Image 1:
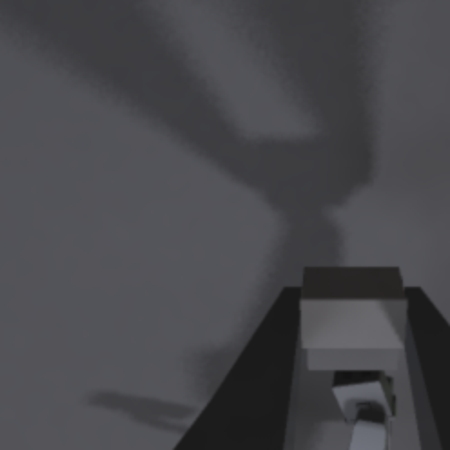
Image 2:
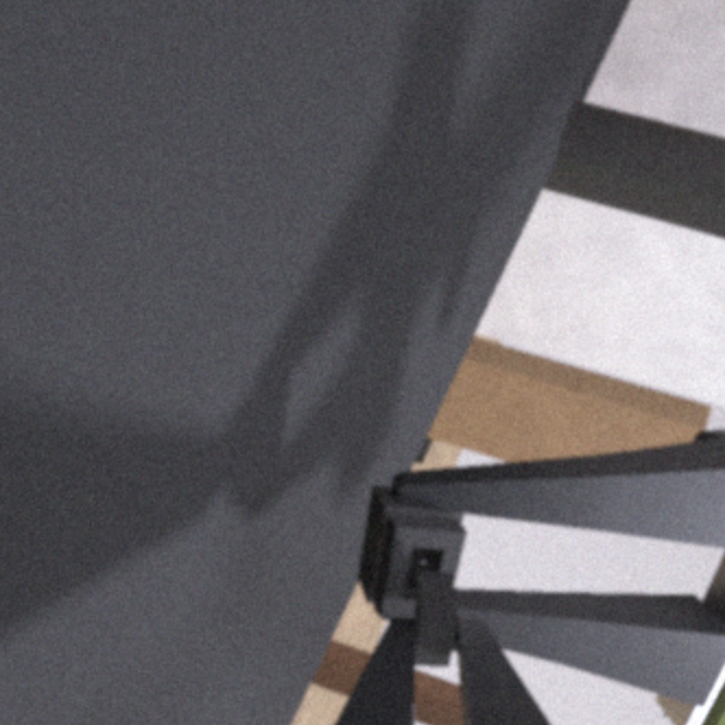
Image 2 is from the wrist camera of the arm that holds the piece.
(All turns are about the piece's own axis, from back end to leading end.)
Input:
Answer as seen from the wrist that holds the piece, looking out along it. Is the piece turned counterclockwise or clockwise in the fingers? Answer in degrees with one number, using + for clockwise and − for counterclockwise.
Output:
5
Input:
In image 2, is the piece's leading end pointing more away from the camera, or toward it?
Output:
Away
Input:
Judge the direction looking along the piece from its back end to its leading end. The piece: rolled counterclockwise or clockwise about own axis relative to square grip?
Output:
Clockwise
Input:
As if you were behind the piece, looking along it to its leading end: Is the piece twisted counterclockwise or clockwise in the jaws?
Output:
Clockwise
